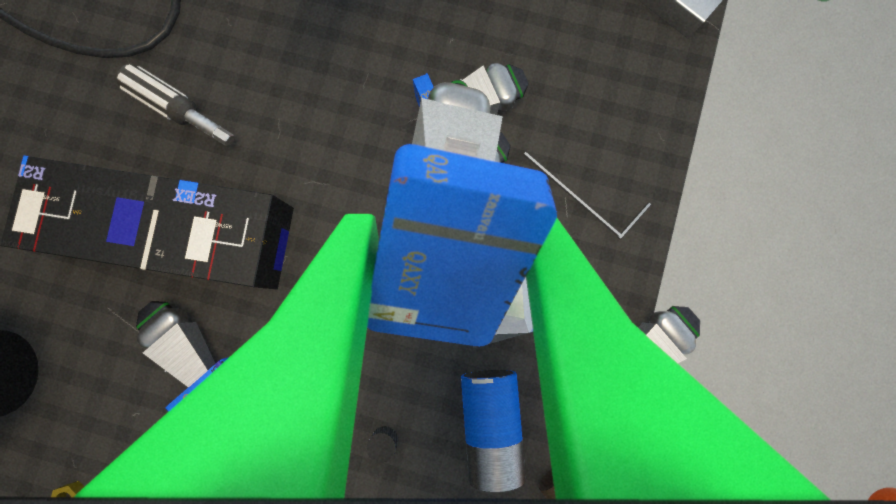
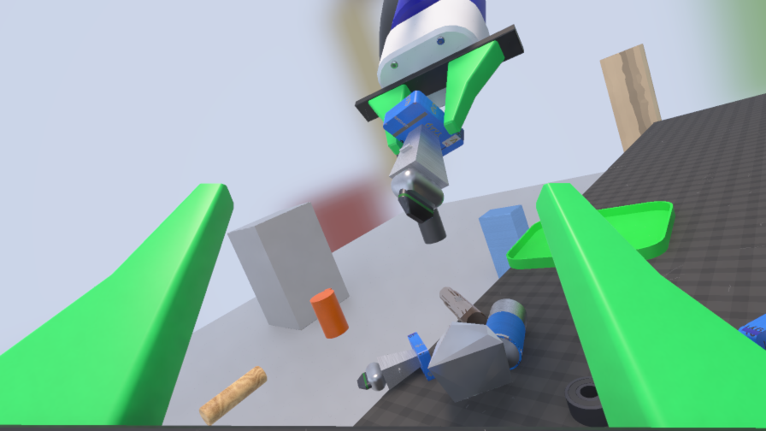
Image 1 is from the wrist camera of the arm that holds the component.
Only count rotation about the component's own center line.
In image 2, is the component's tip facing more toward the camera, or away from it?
Toward

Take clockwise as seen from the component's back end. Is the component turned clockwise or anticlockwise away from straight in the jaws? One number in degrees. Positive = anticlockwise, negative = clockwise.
-14

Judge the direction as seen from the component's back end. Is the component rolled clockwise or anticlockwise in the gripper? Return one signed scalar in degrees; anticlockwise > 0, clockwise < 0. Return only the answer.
-14

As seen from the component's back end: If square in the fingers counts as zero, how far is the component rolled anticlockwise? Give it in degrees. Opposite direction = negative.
-14
